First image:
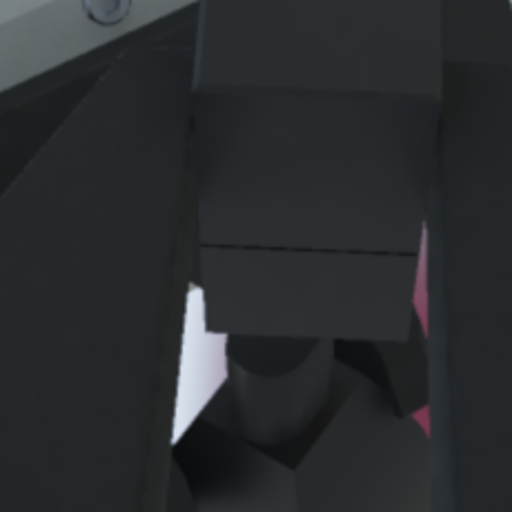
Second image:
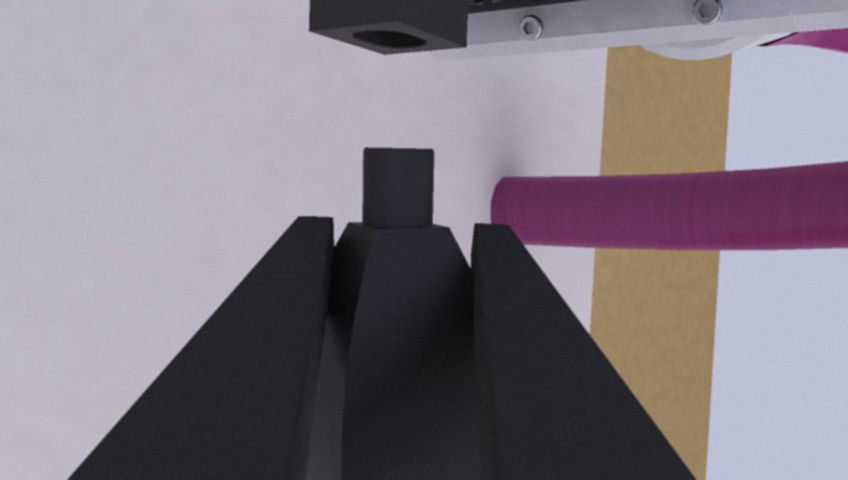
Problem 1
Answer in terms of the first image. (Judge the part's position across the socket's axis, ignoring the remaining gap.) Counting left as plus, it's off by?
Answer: 1.8 mm
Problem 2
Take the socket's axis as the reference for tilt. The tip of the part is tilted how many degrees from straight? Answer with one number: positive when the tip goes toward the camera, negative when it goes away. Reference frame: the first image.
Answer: -4°
